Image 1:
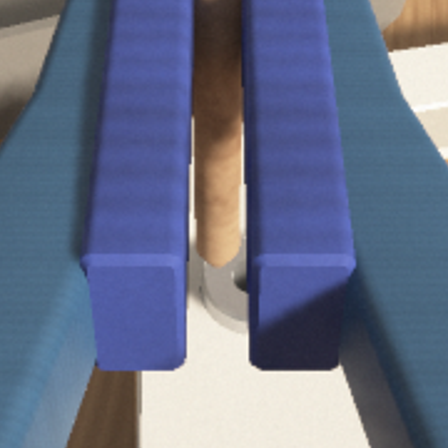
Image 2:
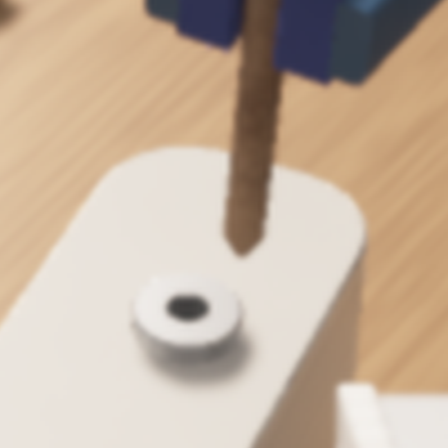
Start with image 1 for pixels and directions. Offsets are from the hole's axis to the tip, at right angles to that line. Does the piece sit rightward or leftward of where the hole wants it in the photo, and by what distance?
Leftward, 4.2 mm

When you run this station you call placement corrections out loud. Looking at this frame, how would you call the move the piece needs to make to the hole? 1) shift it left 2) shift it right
2

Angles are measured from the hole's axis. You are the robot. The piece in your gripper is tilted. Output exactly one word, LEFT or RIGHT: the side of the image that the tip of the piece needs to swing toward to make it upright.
LEFT

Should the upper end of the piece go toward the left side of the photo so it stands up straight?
No

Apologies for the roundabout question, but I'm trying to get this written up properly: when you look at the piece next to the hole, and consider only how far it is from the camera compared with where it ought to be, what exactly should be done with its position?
Move it farther from the camera
